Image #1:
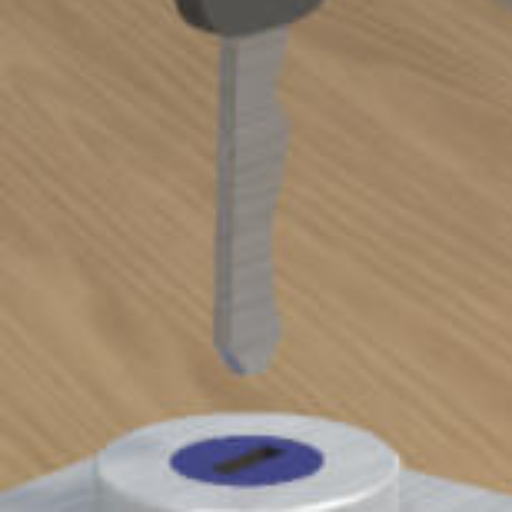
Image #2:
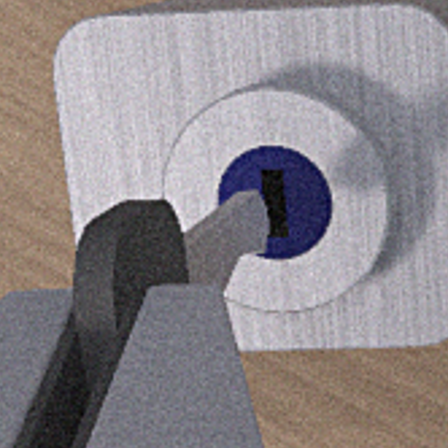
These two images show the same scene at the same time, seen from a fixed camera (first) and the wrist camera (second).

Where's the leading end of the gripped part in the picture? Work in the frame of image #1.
(249, 371)
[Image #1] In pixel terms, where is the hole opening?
(247, 460)
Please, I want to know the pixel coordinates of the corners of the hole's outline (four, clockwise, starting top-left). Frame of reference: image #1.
(205, 469), (265, 445), (288, 451), (229, 476)
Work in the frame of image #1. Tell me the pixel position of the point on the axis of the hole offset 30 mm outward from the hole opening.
(253, 132)
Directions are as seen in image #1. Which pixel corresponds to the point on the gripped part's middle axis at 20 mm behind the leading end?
(253, 151)
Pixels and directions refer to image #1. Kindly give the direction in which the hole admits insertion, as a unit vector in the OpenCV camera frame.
[-0.07, 0.97, 0.22]
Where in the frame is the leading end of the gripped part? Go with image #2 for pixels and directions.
(258, 219)
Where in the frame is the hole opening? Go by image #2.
(274, 203)
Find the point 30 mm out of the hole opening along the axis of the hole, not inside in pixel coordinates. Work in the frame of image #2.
(203, 265)
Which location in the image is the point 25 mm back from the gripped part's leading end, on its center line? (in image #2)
(194, 275)
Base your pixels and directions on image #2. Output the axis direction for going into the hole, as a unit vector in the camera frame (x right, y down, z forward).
[0.04, -0.28, 0.96]
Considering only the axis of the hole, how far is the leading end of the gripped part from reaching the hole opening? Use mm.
8.2 mm
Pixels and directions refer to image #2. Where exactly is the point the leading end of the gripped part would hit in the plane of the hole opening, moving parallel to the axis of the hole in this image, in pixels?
(275, 204)
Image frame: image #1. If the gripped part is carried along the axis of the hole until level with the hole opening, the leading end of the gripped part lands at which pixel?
(247, 460)
